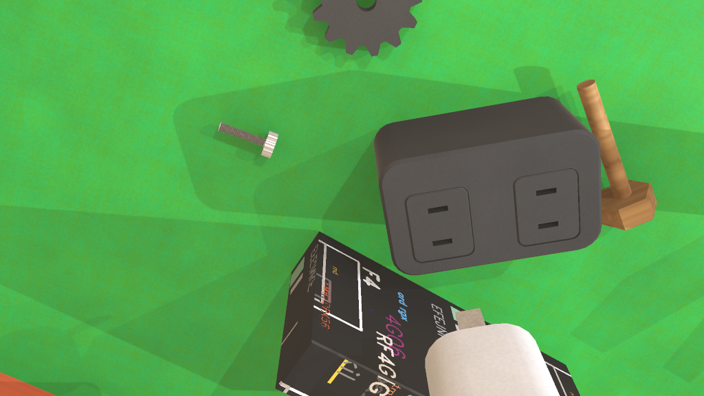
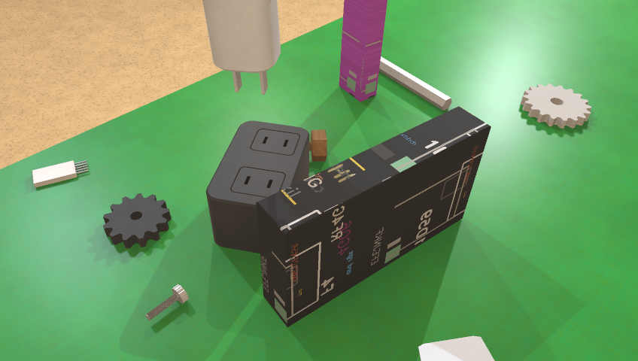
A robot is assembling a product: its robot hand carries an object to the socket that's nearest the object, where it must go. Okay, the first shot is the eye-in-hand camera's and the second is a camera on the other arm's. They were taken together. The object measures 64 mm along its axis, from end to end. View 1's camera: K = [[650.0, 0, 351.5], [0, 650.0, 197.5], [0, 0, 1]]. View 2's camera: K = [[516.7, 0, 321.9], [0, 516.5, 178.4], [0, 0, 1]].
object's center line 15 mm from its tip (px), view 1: [481, 369]
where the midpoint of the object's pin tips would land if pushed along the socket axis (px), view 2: [258, 182]
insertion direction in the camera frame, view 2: [-0.03, 0.73, 0.68]
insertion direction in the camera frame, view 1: [-0.01, -0.42, 0.91]
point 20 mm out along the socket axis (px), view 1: [448, 255]
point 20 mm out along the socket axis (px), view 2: [256, 154]
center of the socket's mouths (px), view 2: [258, 182]
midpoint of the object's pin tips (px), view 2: [251, 90]
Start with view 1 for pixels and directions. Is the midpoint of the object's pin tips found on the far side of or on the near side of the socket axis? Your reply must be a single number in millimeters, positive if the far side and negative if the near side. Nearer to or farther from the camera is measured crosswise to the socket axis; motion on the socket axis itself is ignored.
0.0
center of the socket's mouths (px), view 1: [440, 226]
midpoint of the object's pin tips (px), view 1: [470, 332]
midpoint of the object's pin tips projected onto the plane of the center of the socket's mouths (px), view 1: [440, 226]
